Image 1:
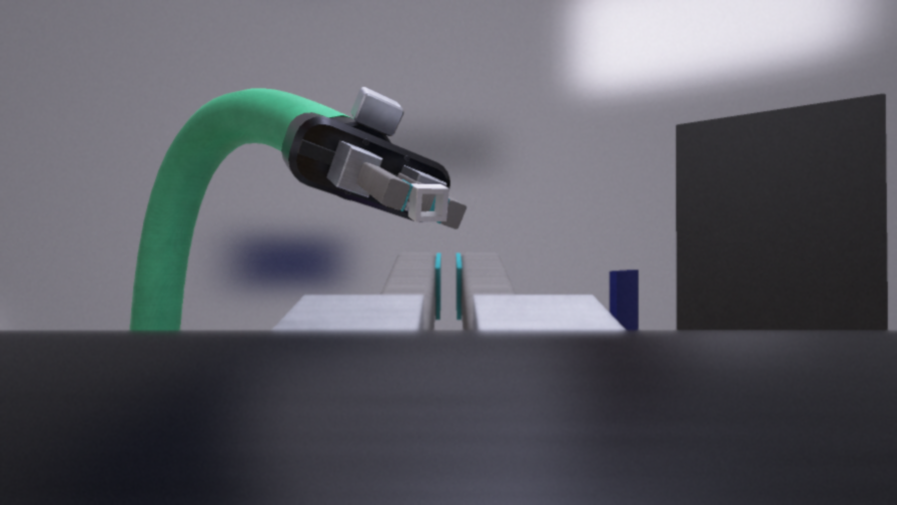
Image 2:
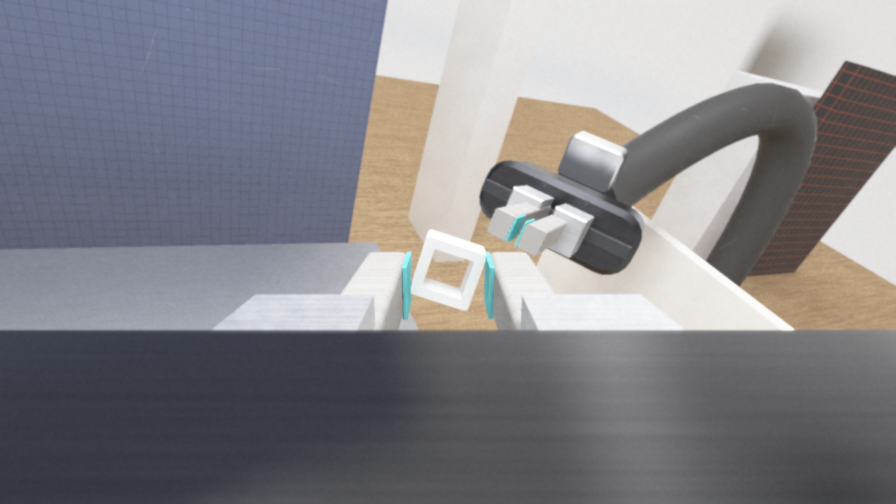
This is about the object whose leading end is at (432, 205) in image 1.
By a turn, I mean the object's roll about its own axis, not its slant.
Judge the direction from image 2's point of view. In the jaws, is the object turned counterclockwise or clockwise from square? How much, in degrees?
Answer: Clockwise, 19 deg

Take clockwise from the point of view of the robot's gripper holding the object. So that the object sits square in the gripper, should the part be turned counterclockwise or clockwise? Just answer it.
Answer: Counterclockwise

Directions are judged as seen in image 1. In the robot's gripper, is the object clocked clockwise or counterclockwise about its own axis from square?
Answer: Counterclockwise

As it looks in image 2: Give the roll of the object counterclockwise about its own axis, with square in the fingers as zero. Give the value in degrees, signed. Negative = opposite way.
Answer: -19
